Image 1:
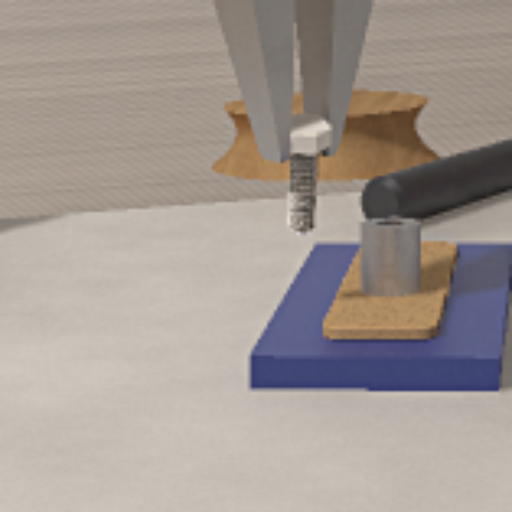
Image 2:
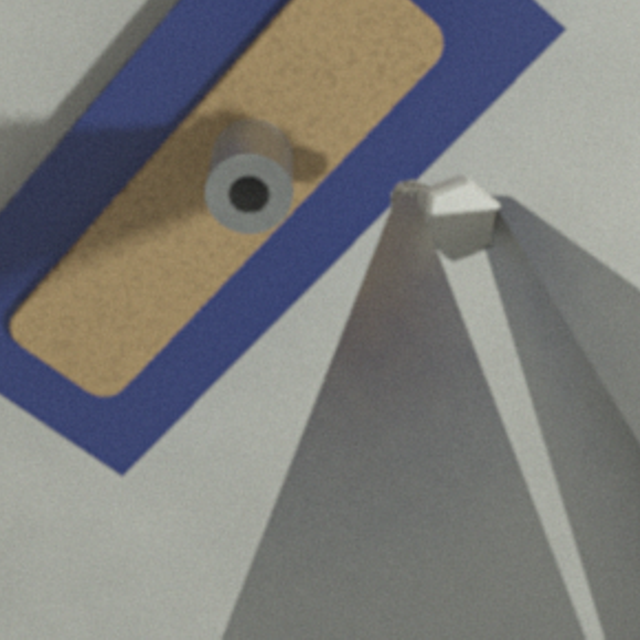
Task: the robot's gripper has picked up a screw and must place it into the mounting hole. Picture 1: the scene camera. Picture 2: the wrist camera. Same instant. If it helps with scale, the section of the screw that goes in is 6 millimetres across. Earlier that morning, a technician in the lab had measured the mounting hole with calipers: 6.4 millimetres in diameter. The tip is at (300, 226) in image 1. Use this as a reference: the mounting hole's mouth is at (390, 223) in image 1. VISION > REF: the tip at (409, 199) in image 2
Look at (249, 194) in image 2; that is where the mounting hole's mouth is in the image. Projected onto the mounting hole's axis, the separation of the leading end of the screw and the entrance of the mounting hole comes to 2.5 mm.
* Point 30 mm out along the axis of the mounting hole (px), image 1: (389, 88)
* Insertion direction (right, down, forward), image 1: [0.05, 0.96, 0.27]
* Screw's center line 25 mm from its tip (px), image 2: (462, 220)
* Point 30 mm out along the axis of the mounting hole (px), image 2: (240, 296)
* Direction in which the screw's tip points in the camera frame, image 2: [-0.14, -0.01, 0.99]
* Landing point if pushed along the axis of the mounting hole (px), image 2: (407, 192)
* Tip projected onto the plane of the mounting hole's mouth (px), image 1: (301, 237)

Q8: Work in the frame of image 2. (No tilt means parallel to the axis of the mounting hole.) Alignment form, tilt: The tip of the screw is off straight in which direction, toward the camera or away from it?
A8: The tip is off straight by 18° away from the camera.

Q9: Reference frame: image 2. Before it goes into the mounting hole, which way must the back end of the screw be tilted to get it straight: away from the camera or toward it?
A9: The back end must be tilted 18° away from the camera.

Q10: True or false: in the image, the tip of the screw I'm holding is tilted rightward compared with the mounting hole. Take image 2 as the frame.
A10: False

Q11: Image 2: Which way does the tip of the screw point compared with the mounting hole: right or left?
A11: Left

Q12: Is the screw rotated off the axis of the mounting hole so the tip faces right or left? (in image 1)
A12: Left

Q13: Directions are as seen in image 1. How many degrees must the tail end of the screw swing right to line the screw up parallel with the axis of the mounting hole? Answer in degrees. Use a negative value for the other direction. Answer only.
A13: -4
